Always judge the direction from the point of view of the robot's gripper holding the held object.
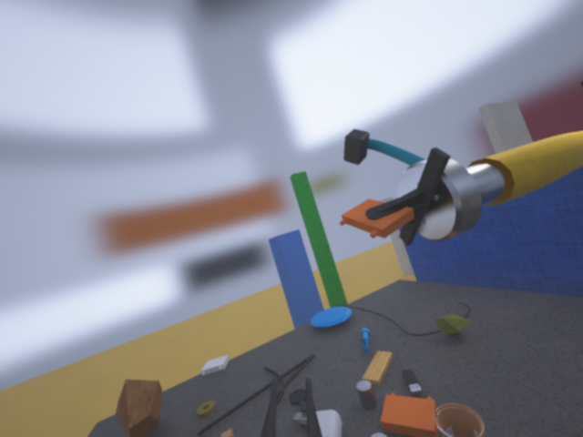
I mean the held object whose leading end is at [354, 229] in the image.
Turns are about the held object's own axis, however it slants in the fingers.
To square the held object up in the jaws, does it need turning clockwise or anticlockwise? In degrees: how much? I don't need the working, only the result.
24° anticlockwise
